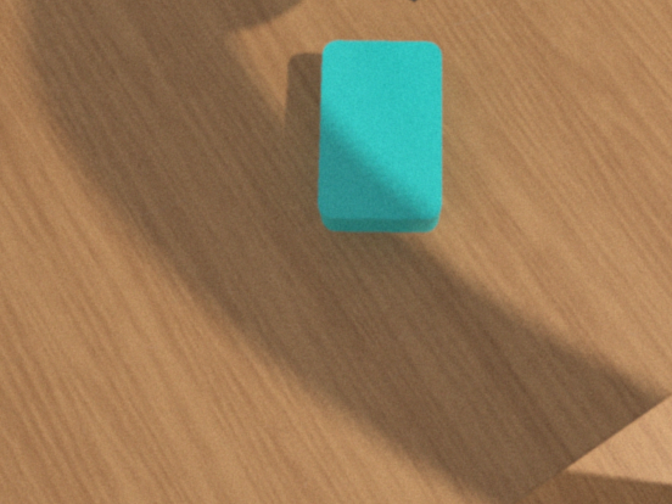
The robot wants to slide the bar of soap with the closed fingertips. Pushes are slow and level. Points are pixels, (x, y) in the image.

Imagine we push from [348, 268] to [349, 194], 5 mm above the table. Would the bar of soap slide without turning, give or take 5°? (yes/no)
no
